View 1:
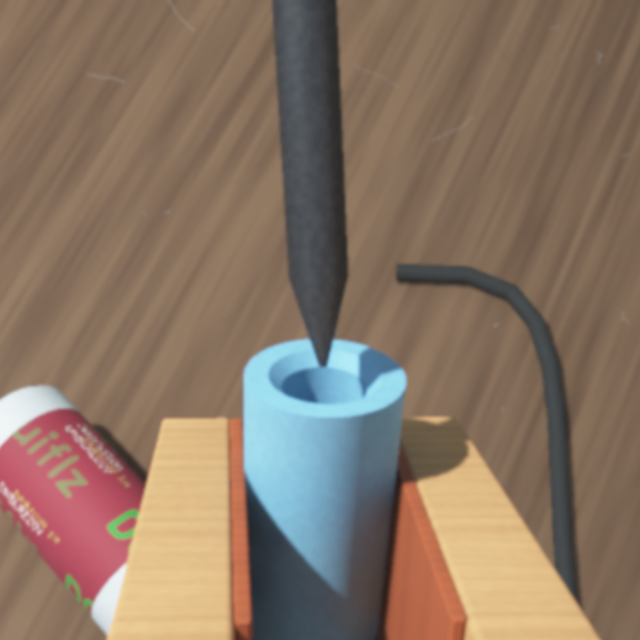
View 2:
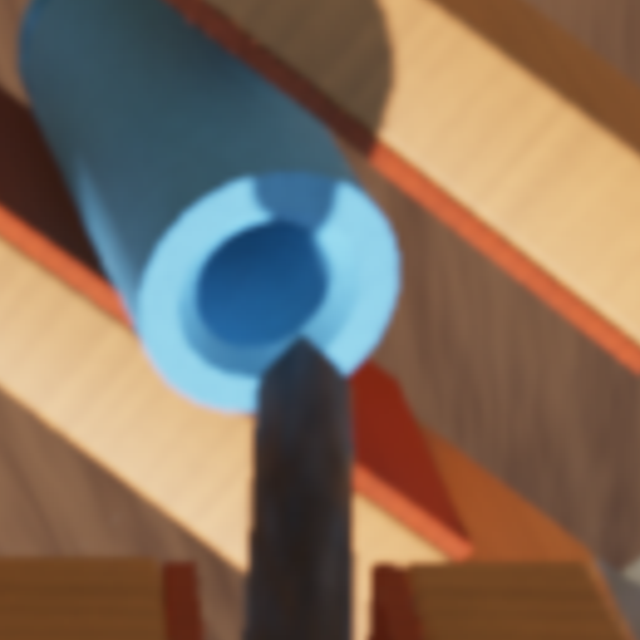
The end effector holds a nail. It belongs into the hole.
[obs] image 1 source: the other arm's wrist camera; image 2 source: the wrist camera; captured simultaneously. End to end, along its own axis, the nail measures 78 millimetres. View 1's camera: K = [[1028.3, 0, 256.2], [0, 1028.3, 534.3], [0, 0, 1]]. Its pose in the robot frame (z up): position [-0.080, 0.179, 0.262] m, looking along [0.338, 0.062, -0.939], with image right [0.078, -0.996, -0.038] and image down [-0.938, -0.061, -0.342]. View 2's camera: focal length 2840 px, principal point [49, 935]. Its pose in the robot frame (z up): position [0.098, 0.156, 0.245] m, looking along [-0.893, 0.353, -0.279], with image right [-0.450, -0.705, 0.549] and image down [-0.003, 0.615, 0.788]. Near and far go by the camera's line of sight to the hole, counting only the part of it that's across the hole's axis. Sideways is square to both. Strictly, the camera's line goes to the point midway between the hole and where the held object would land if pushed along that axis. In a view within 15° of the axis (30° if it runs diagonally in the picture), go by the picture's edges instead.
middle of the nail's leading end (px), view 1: [323, 366]
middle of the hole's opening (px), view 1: [324, 375]
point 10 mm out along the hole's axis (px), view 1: [331, 263]
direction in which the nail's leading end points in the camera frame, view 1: [0.07, 0.94, 0.32]
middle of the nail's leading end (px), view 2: [303, 340]
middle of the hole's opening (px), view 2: [269, 295]
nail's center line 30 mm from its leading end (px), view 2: [300, 612]
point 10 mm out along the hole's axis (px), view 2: [324, 397]
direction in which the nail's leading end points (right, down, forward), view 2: [0.08, -0.56, 0.82]
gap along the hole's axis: 2.0 mm
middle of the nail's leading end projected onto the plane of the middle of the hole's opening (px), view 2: [292, 321]
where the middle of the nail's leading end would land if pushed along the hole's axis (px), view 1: [322, 387]
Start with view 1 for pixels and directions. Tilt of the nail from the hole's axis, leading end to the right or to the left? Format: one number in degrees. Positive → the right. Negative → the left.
6
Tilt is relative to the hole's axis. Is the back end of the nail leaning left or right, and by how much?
Left, 6°
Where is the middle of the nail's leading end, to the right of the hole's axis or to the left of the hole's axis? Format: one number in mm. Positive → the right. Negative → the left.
-0.2
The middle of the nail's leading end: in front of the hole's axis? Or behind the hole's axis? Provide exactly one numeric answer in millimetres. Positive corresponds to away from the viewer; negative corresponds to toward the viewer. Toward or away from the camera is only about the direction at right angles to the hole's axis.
-2.1
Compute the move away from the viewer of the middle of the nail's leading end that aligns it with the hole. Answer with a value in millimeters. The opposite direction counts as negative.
2.1
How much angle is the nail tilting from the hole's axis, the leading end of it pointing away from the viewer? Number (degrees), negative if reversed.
-18
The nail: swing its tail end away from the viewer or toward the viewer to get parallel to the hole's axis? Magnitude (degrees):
toward, 18 deg
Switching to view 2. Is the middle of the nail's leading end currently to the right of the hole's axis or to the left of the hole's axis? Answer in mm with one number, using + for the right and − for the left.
0.4
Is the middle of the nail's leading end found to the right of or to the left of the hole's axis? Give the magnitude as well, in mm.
right, 0.4 mm
